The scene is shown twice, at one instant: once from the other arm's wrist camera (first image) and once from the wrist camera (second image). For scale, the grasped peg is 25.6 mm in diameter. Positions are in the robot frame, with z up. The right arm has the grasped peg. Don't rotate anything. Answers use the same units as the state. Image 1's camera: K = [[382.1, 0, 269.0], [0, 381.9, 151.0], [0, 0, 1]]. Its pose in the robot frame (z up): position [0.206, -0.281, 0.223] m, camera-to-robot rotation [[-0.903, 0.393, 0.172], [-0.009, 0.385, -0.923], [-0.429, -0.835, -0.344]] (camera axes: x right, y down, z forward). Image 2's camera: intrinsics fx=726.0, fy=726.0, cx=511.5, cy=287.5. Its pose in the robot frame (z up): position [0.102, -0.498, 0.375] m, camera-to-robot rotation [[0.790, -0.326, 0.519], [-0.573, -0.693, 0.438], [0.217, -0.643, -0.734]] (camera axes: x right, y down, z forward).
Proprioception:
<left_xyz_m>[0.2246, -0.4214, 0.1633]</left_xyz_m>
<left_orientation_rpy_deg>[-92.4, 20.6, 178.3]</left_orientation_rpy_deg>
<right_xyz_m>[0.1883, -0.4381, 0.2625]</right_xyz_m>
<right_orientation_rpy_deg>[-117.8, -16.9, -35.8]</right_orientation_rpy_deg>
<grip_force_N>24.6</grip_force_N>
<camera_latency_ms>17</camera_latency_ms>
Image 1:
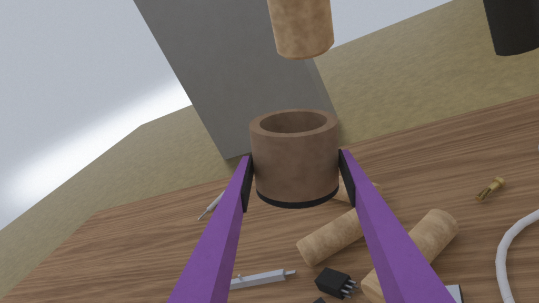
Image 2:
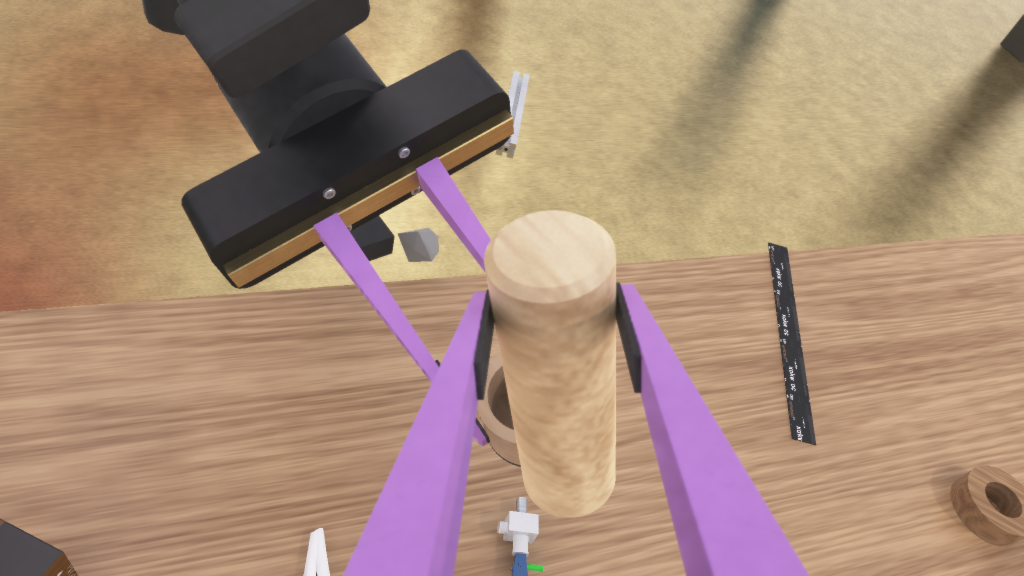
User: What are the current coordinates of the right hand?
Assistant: [0.1883, -0.4381, 0.2625]

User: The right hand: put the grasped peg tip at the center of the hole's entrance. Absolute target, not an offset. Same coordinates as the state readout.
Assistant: [0.2041, -0.4032, 0.2454]

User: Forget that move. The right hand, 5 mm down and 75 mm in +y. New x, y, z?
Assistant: [0.1883, -0.3631, 0.2575]
